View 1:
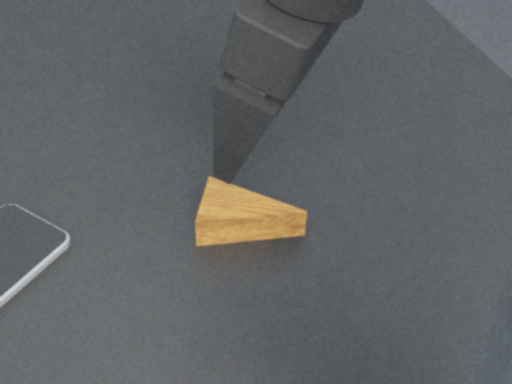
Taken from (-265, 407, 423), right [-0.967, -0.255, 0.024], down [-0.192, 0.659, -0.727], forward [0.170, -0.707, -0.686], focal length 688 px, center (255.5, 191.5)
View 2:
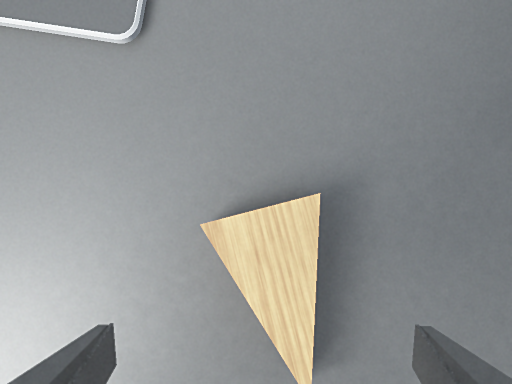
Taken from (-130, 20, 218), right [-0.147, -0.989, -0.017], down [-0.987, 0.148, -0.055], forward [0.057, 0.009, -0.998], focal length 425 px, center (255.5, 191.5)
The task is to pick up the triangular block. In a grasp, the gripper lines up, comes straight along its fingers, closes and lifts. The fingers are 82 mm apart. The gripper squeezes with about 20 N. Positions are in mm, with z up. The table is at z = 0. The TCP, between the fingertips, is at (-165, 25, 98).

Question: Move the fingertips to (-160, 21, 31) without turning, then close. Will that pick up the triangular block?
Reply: No.

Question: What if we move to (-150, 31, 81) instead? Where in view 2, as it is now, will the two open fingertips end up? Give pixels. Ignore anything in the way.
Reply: (108, 282) and (366, 282)
